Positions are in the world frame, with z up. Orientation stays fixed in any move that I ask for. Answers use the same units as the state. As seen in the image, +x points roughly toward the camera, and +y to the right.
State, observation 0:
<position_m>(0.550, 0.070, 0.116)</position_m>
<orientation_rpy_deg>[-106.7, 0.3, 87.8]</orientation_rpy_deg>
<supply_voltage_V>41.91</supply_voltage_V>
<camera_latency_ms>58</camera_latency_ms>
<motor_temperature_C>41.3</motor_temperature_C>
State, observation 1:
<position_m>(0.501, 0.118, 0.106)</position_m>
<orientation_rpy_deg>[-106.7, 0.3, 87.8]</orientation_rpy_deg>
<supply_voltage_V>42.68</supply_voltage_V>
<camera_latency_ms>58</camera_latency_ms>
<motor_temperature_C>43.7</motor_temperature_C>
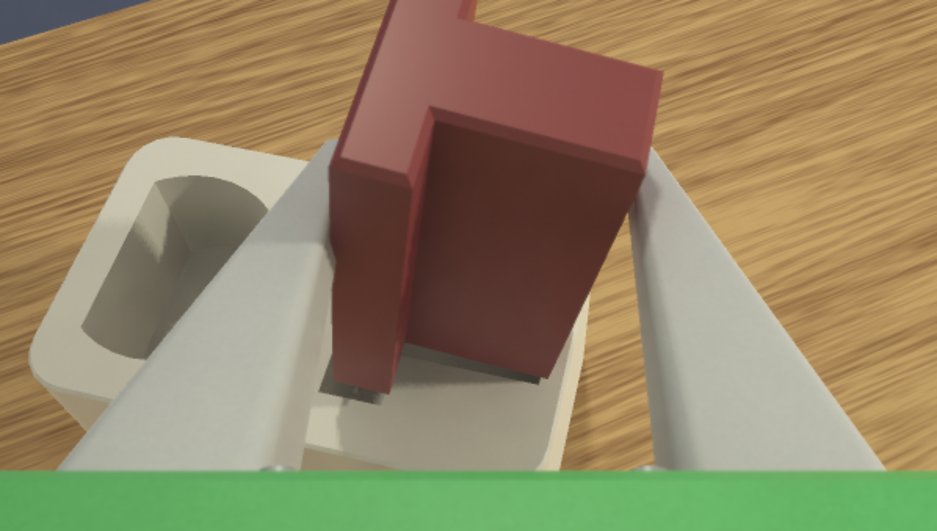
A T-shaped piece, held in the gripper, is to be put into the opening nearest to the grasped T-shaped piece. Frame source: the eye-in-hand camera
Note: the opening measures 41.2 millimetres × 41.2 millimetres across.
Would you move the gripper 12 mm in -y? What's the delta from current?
(0.000, -0.012, 0.000)
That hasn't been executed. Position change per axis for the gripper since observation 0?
(-0.049, 0.048, -0.010)
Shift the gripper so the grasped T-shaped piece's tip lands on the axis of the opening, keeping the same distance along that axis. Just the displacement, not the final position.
(-0.001, -0.002, 0.000)
